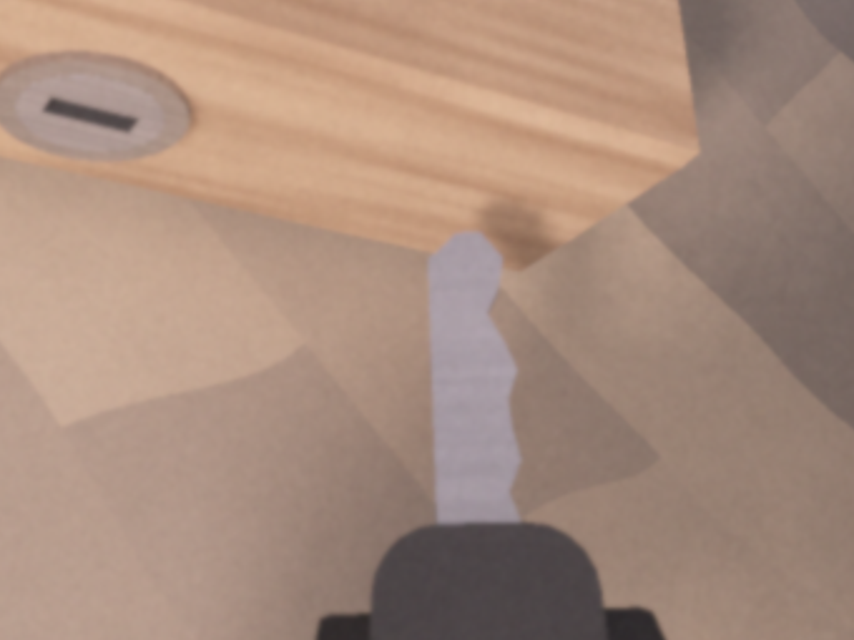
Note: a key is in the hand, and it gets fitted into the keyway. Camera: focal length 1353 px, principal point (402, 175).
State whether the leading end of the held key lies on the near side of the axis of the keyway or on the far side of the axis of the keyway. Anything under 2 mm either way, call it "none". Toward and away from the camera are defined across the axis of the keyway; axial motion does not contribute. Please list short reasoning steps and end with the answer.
Tip at (467, 238), keyway at (90, 115)
Gap along the axis ≈ 8.1 mm
Pushed straight in, it lands at (464, 170)
Its miss has a component of 46.6 px to the far side
Scale that way ≈ 4.75 px/mm
Offset = 46.6 / 4.75 = 9.8 mm
Answer: Far side

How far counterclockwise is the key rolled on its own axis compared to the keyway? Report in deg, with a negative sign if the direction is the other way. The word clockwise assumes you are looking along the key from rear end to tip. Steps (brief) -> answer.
Across its tip, its midline runs from (455, 238) to (479, 238)
Matched to the keyway, that would run from (457, 235) to (478, 240)
So it's rolled about 30° counterclockwise
Answer: 30

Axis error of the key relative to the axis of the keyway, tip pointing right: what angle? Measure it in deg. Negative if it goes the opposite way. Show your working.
Tip at (467, 238)
30 mm back along its center line: (481, 523)
If it were straight, that would be at (481, 523)
The difference has a component of 0.0 px right
At about 10.44 px/mm, that's 0.0 / 10.44 = 0.0 mm
Its rear end leans asin(0.0 / 30) = 0° that way
Answer: 0

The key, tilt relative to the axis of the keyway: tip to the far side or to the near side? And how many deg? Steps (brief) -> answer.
If it were straight, the key would be seen about 65° from end-on
It's seen about 65° from end-on
Its rear end leans 65 - 65 = 0°
Answer: 0°

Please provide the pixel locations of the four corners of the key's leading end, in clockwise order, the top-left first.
(455, 232), (480, 232), (479, 243), (455, 244)

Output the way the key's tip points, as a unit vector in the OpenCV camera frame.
[-0.02, -0.88, 0.47]
